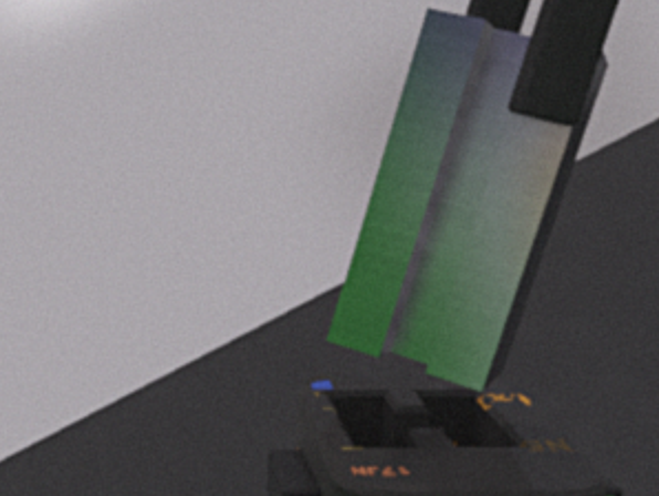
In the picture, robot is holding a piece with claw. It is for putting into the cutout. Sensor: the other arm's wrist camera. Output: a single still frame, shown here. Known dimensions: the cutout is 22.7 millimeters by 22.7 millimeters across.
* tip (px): [417, 356]
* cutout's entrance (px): [419, 416]
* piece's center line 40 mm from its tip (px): [509, 72]
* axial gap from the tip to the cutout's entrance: 10.1 mm
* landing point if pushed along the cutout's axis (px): [412, 423]

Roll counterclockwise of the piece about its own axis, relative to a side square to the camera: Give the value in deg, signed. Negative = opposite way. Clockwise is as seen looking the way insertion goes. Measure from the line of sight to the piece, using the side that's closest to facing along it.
-8.5

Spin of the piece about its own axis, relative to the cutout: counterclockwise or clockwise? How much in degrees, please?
clockwise, 26.4 deg

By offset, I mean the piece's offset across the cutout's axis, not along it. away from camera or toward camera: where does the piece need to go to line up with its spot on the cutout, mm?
away from camera, 3.0 mm

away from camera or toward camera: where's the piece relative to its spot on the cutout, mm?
toward camera, 3.0 mm

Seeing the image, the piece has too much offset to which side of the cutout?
The left

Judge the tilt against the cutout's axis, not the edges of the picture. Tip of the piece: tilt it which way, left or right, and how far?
13.0° to the right

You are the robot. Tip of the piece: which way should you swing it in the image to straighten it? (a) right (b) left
a

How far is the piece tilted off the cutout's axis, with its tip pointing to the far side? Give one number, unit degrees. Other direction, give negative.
-7.5

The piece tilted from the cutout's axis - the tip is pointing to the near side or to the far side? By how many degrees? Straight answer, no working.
near side, 7.5 deg

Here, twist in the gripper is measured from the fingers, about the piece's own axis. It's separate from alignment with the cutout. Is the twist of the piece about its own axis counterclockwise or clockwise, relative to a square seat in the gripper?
clockwise
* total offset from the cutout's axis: 3.1 mm
